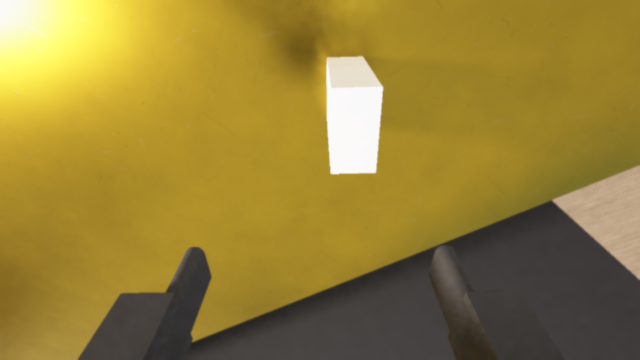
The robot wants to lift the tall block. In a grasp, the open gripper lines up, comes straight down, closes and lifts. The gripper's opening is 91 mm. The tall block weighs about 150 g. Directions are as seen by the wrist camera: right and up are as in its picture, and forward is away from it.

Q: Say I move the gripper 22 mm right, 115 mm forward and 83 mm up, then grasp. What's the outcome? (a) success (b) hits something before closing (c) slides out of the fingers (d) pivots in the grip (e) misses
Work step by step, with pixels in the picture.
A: Open fingertips: (290, 118) and (405, 117)
Their height above the table: 44 mm
Way in: clear.
The fingers overlap it by 50 mm from their tips.
Width at the pads: 30 mm
Once gripped, the pads press on it head-on.
Weight: about 150 g
Center of mass: (348, 108), 9 mm horizontally from the middle of where it's gripped
The pads can hold that.
Answer: a

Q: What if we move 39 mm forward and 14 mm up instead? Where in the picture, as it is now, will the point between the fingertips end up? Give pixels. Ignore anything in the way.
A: (320, 215)

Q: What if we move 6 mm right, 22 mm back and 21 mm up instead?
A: (337, 216)

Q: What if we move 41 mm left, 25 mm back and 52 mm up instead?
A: (194, 122)

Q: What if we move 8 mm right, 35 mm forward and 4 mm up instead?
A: (335, 236)

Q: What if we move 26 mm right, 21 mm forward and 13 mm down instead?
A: (374, 275)

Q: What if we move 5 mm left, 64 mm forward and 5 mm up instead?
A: (311, 224)

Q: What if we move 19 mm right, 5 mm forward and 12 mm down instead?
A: (364, 285)

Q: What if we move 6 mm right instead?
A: (335, 260)
